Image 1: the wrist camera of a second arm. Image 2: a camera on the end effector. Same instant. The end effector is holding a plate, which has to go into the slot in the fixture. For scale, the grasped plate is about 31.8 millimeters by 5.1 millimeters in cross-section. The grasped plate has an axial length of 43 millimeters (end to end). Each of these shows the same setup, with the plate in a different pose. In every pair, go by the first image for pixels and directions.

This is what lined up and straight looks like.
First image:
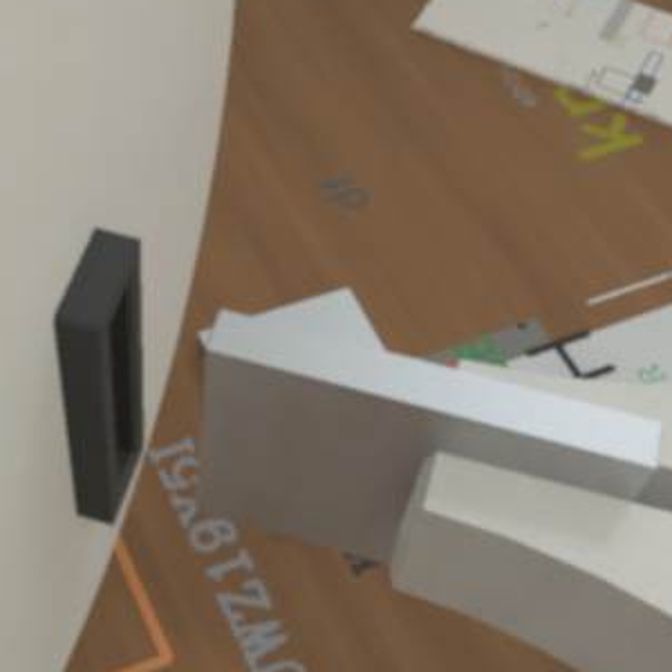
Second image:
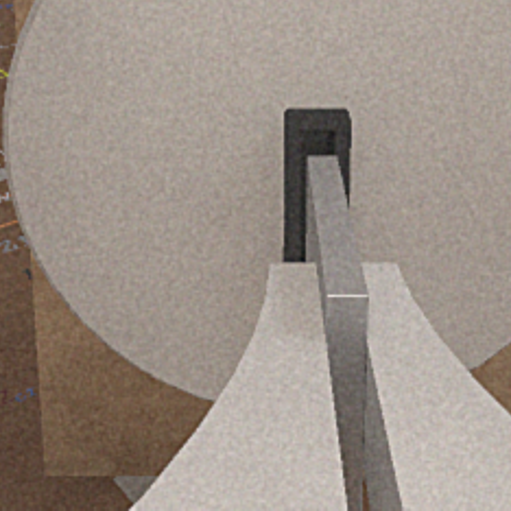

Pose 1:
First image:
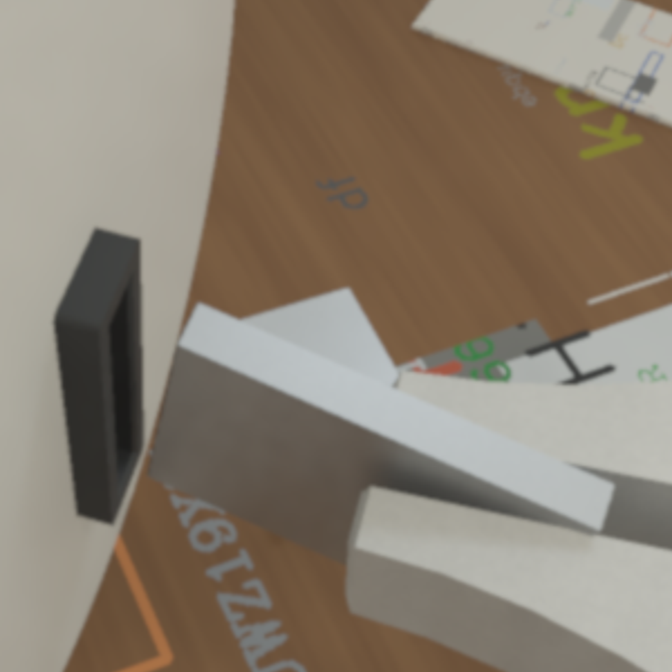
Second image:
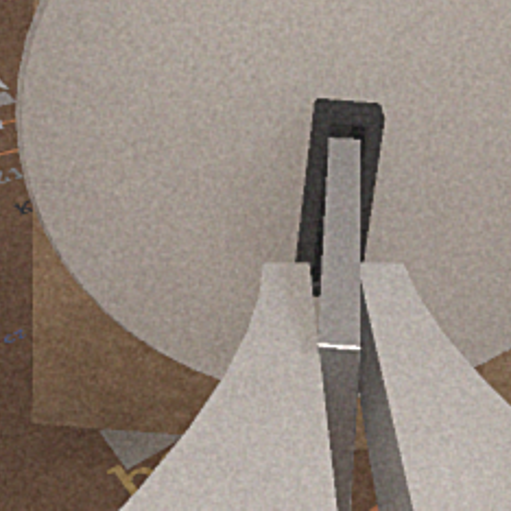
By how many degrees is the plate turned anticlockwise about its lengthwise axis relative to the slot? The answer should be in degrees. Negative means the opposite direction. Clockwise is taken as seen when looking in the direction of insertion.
+5.1
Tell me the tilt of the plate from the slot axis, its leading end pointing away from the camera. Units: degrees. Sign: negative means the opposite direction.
-4.2
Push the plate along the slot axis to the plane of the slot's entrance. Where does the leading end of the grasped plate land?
(124, 386)
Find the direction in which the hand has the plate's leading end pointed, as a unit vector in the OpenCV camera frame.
[-0.91, -0.41, 0.06]

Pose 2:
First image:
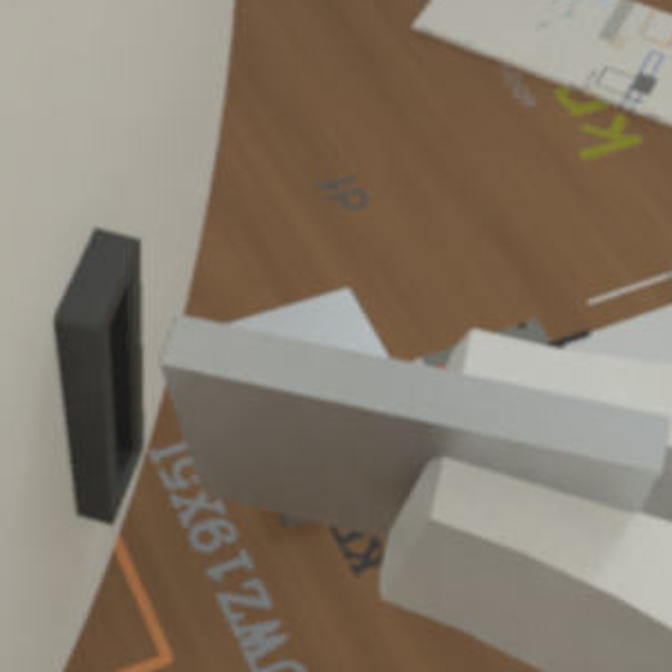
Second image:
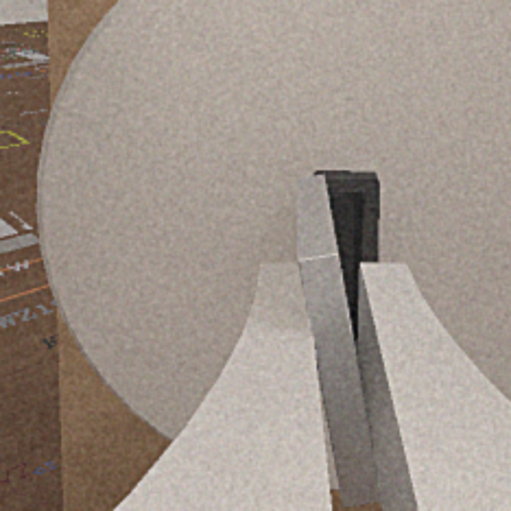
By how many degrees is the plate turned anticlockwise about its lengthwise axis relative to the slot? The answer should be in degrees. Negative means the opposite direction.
+10.5
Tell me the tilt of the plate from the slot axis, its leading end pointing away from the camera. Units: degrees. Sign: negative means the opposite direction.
+5.8
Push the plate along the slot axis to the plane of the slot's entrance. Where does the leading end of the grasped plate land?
(109, 392)
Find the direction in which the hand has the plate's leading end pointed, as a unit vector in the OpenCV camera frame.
[-0.94, -0.23, 0.24]

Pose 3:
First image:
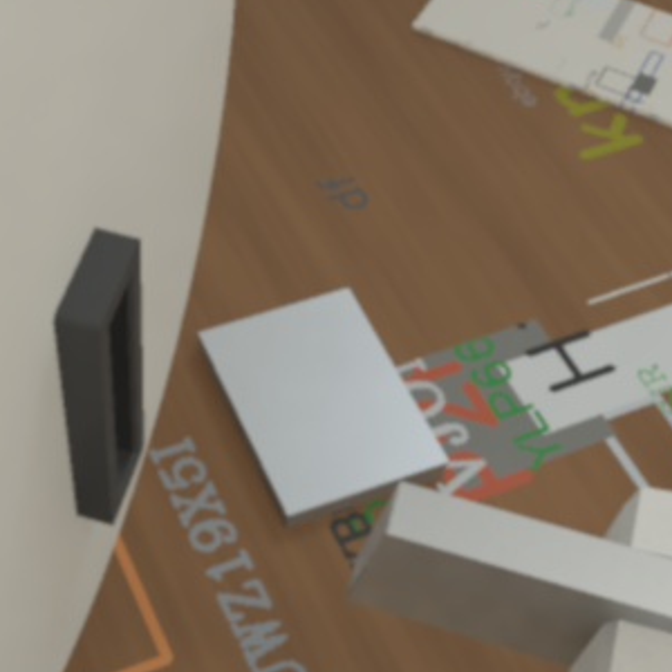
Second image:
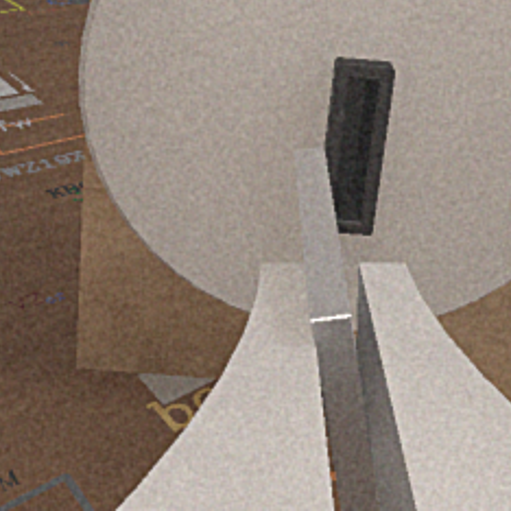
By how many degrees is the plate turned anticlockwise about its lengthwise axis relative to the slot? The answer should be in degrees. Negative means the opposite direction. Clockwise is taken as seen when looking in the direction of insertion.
+14.2
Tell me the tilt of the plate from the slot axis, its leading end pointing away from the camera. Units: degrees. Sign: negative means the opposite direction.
-2.4
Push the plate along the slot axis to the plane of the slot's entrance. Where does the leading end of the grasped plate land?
(97, 470)
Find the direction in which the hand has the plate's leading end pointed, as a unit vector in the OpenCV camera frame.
[-0.95, -0.28, 0.10]

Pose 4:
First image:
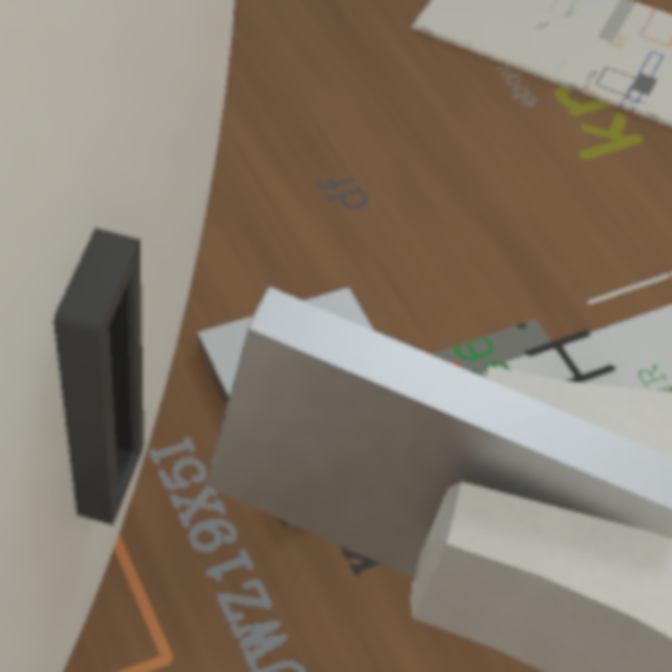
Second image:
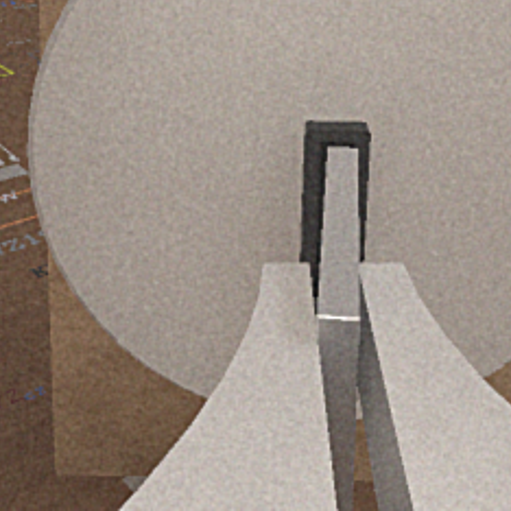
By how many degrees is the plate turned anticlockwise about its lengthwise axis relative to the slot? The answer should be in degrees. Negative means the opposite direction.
+1.4
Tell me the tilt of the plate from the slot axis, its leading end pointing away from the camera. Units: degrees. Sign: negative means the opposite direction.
-1.6
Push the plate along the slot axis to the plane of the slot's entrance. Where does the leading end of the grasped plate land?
(123, 366)
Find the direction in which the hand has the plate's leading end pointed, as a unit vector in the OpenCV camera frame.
[-0.91, -0.41, 0.10]

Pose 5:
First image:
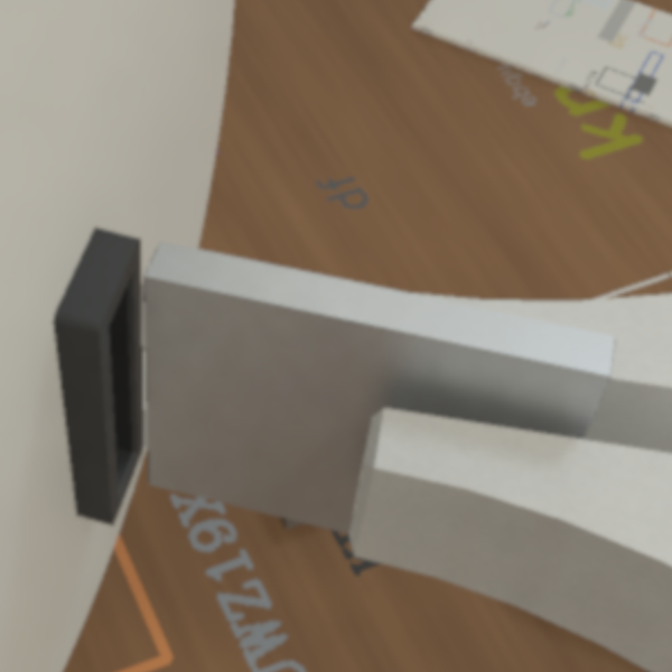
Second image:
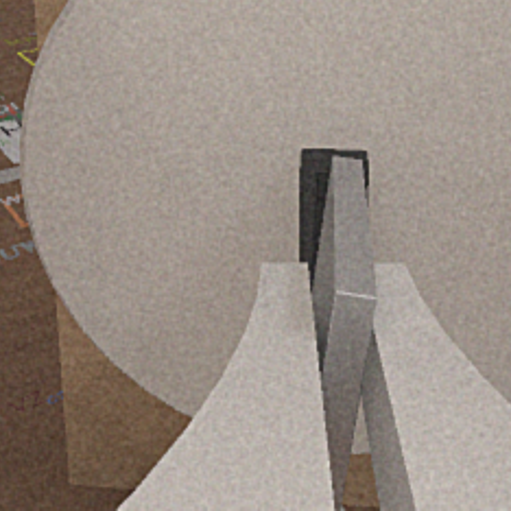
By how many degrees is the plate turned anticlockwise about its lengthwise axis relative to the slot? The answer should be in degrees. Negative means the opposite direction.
-7.0
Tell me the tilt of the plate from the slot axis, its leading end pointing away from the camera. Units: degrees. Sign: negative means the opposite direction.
+1.9
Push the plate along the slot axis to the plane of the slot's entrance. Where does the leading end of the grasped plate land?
(124, 365)
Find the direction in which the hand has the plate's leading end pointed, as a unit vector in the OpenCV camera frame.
[-0.95, -0.24, 0.18]
